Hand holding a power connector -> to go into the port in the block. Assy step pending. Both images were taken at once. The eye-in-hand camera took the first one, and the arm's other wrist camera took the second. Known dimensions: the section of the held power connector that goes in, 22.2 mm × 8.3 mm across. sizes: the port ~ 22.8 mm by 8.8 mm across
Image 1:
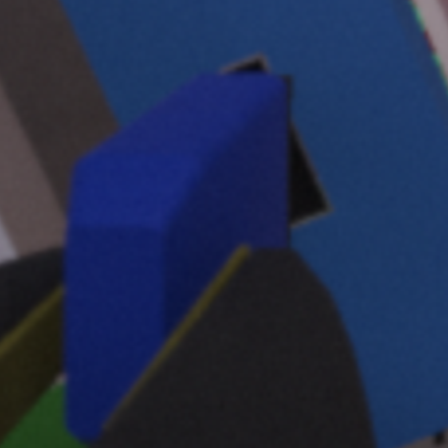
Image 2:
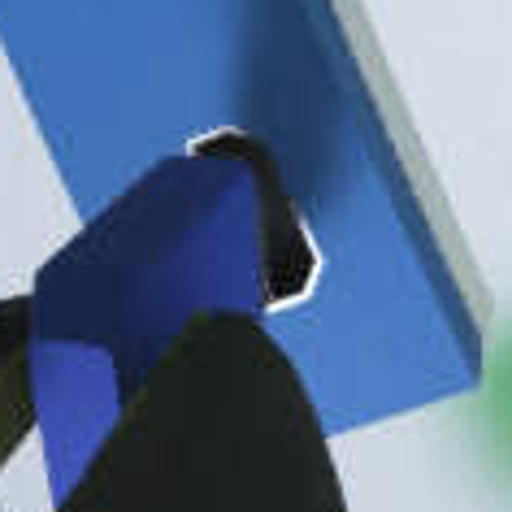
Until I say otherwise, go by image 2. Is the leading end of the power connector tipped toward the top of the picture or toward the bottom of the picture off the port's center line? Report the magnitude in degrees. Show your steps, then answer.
Leading end at (234, 241)
30 mm back along its center line: (151, 348)
If it were straight, that would be at (160, 342)
The difference has a component of 6.8 px toward the bottom of the picture
At about 9.45 px/mm, that's 6.8 / 9.45 = 0.7 mm
Its rear end leans asin(0.7 / 30) = 1° that way, so its leading end points toward the top of the picture
Answer: up, 1°

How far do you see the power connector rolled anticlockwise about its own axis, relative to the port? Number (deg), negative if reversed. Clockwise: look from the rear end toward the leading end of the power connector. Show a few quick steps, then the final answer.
Across its leading end, its midline runs from (201, 238) to (268, 243)
Matched to the port, that would run from (205, 251) to (264, 230)
So it's rolled about 24° clockwise
Answer: -24

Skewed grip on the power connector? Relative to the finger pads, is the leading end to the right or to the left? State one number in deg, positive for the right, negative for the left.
2

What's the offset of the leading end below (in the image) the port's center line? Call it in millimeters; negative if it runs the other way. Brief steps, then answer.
Leading end at (234, 241), port at (259, 216)
Gap along the axis ≈ 7.7 mm
Pushed straight in, it lands at (249, 221)
Its miss has a component of 5.3 px toward the bottom of the picture
Scale that way ≈ 7.65 px/mm
Offset = 5.3 / 7.65 = 0.7 mm
Answer: 0.7

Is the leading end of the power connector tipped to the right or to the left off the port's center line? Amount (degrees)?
right, 2°

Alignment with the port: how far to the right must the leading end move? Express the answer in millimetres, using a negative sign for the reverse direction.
1.4
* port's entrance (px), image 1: (264, 146)
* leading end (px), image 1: (258, 159)
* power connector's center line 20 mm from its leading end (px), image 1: (212, 213)
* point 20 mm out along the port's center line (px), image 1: (216, 199)
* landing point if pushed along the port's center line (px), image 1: (274, 141)

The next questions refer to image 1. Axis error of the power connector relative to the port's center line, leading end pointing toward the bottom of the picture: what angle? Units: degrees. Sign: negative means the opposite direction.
1

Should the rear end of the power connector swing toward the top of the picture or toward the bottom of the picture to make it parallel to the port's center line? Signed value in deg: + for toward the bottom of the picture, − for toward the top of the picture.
1
